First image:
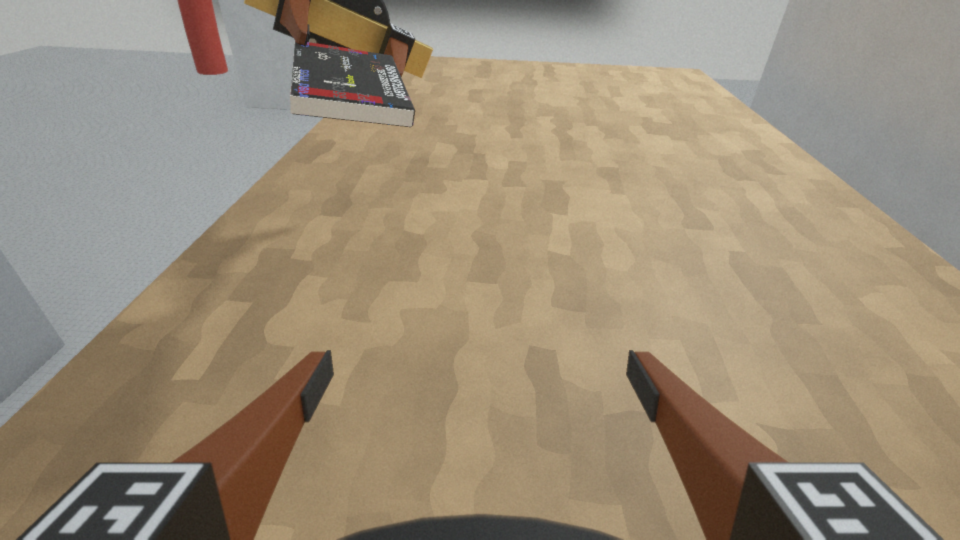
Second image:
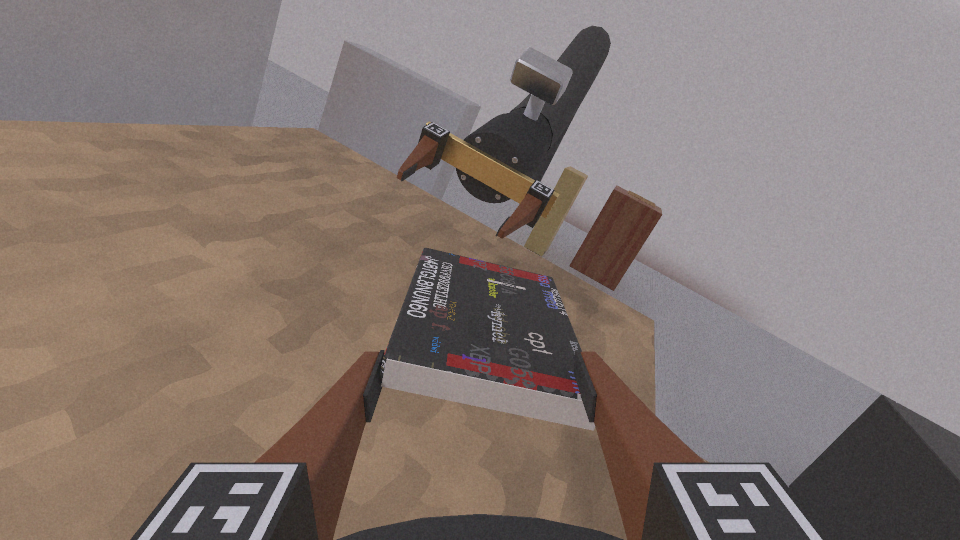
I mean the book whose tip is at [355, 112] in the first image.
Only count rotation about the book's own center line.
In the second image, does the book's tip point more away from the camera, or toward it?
Away

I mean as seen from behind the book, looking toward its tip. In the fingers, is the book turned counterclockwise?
No

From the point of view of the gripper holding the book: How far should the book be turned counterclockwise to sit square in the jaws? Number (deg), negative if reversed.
14
